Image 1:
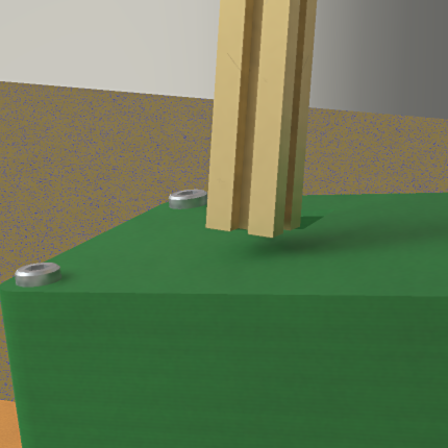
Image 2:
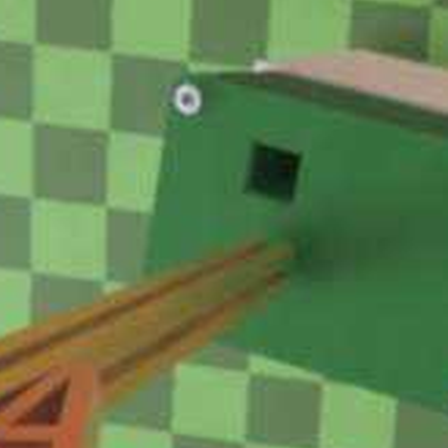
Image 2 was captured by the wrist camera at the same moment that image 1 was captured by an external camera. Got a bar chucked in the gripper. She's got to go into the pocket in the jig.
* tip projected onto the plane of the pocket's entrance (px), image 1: (255, 250)
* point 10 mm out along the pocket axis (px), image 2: (249, 179)
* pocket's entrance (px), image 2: (273, 173)
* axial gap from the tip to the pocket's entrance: 3.3 mm
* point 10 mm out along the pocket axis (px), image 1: (274, 154)
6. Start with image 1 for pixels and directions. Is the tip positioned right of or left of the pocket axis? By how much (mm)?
left, 4.2 mm
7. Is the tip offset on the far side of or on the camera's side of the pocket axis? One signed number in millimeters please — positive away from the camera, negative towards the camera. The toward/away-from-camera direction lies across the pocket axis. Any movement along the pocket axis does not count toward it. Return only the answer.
-18.6
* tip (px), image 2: (268, 264)
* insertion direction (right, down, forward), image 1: [0.12, 0.97, 0.23]
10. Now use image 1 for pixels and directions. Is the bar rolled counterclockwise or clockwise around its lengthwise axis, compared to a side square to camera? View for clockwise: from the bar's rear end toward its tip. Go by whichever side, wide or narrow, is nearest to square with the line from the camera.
clockwise
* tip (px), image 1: (253, 227)
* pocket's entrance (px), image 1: (281, 219)
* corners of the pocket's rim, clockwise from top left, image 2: (254, 142), (300, 155), (291, 203), (246, 191)
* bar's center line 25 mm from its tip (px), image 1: (265, 47)
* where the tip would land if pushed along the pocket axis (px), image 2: (276, 260)
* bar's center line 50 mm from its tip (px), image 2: (161, 319)
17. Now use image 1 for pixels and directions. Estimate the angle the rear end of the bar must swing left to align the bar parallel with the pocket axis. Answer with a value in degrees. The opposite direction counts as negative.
10
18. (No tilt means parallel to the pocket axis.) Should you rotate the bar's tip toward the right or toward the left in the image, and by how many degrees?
Toward the right, 10°
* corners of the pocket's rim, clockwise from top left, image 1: (234, 228), (263, 211), (328, 210), (300, 227)
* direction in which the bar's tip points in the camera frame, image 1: [-0.05, 0.97, 0.22]
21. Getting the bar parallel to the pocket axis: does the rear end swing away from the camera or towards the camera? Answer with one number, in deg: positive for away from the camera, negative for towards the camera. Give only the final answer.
-1
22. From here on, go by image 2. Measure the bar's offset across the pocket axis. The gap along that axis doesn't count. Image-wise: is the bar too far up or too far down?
Too far down
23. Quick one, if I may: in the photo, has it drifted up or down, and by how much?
Down, 17.9 mm
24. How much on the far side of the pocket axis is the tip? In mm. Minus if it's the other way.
6.6
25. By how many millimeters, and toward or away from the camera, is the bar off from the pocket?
6.6 mm away from the camera.
